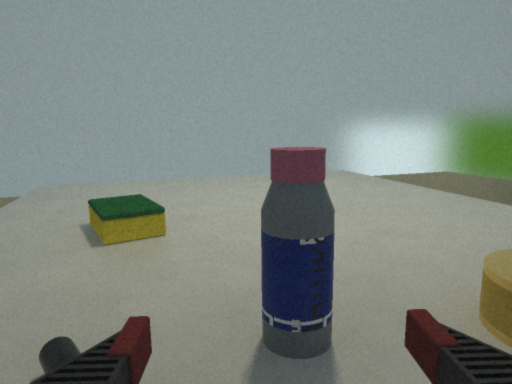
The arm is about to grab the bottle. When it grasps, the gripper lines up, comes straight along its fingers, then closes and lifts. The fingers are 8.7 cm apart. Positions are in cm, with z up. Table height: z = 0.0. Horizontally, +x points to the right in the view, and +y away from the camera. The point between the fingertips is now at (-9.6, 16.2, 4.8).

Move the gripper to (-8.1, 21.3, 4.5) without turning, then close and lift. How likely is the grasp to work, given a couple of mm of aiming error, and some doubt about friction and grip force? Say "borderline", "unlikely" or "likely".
unlikely
